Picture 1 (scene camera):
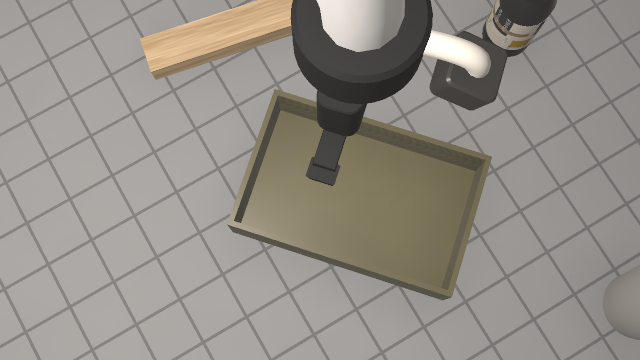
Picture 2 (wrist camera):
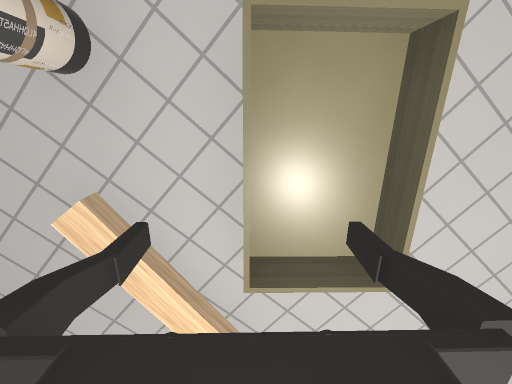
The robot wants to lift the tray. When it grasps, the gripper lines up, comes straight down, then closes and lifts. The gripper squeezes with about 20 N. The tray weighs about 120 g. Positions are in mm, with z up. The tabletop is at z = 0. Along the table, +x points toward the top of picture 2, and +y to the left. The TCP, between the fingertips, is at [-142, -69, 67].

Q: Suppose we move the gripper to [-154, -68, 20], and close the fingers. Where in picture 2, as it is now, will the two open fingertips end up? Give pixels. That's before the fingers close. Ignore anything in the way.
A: [175, 216] and [317, 216]

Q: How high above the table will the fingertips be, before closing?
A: 20 mm

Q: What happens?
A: It's held firmly, and lifts cleanly.
